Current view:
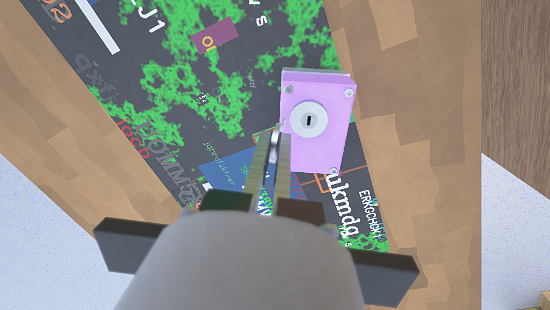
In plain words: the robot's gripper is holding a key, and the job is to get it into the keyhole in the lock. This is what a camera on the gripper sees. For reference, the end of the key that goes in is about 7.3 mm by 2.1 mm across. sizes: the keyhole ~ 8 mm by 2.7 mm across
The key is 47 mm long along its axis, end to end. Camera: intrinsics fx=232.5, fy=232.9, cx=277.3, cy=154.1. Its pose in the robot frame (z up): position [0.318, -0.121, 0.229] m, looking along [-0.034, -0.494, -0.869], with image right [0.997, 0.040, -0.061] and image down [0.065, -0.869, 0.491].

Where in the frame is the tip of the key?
(284, 119)
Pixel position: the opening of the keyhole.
(308, 120)
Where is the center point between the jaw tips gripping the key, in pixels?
(275, 141)
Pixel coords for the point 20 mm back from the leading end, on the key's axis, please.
(280, 131)
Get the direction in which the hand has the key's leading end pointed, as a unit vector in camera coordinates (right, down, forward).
[0.17, -0.51, 0.84]
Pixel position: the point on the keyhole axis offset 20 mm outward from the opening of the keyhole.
(310, 131)
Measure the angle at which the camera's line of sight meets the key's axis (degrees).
24°
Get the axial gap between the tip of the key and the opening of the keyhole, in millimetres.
8.4 mm
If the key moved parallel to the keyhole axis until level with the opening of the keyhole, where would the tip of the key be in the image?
(285, 115)
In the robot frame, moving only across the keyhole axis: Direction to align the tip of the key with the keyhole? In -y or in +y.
-y
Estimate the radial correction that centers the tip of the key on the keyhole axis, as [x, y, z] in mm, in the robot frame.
[18.5, -2.7, 0.0]
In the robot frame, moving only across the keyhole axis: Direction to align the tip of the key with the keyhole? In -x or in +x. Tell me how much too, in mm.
+x, 18.5 mm
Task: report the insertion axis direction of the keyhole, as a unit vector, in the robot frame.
[0.00, 0.00, -1.00]
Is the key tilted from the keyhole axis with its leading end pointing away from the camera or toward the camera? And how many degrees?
Toward, 1°
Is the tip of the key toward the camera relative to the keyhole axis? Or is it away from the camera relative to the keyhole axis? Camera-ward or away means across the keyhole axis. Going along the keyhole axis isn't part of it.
Toward
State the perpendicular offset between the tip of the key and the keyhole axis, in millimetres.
18.7 mm
